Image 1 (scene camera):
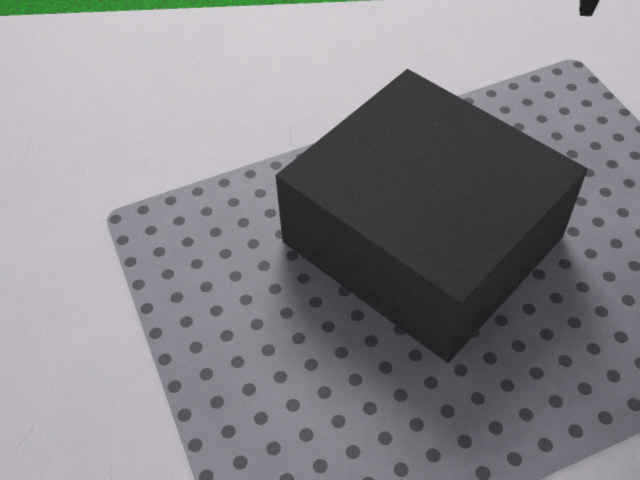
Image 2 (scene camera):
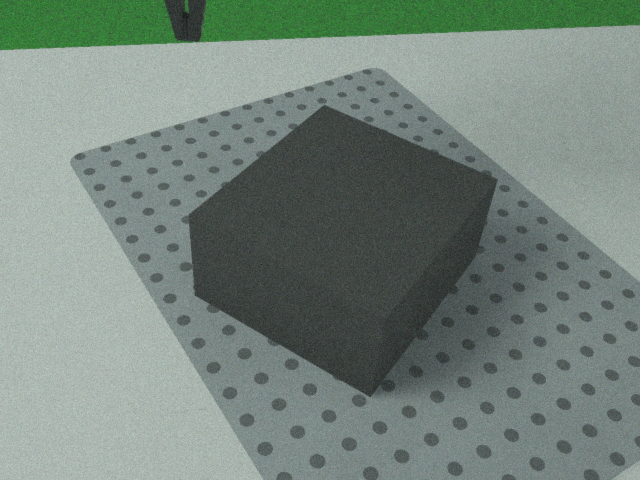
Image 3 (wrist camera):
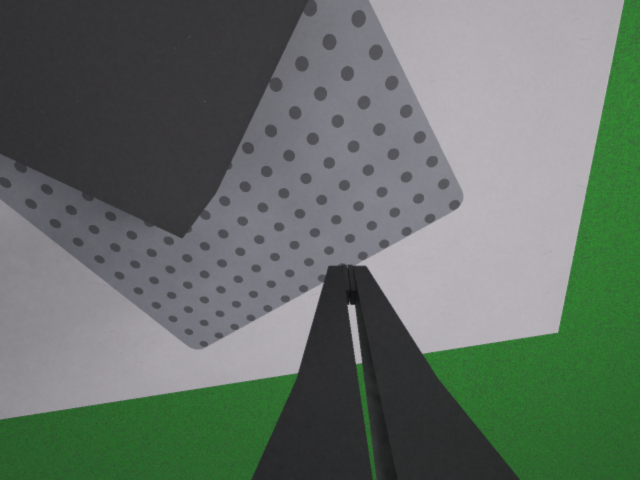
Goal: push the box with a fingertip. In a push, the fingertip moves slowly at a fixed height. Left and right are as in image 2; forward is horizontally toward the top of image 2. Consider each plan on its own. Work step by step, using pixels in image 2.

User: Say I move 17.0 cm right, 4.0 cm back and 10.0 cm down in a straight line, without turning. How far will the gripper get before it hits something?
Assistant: Path of the gripper's tip: (188, 38) to (469, 235)
Height above the table: 10.4 cm to 0.4 cm
After 8.9 cm, a finger hits the box at (318, 134).
Answer: About 8.9 cm

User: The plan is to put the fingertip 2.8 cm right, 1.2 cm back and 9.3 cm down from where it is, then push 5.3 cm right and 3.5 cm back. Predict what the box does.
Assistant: Center of mass: (345, 237)
Path: (240, 185) to (325, 228)
Looking along the push, its line passes 1.7 cm left of the center of mass.
Pushing on the left turns it clockwise.
Answer: It slides, and turns clockwise by about 15° (seen from above).

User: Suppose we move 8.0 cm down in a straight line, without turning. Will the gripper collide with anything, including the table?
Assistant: Path of the gripper's tip: (188, 38) to (196, 155)
Height above the table: 10.4 cm to 2.4 cm
Nothing is in the way.
Answer: No.

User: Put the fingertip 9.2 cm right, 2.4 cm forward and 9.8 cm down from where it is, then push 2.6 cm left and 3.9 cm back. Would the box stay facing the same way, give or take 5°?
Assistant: Center of mass: (345, 237)
Path: (340, 160) to (299, 197)
Looking along the push, its line passes 5.4 cm right of the center of mass.
Pushing on the right turns it counterclockwise.
Answer: No.

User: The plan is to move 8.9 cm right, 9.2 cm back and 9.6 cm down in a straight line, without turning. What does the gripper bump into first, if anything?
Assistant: Path of the gripper's tip: (188, 38) to (339, 288)
Height above the table: 10.4 cm to 0.8 cm
After 7.3 cm, a finger hits the box at (260, 156).
Answer: The box

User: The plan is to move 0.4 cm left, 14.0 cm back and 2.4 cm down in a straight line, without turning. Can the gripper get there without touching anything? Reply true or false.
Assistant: Path of the gripper's tip: (188, 38) to (143, 249)
Height above the table: 10.4 cm to 8.0 cm
Nothing is in the way.
Answer: true
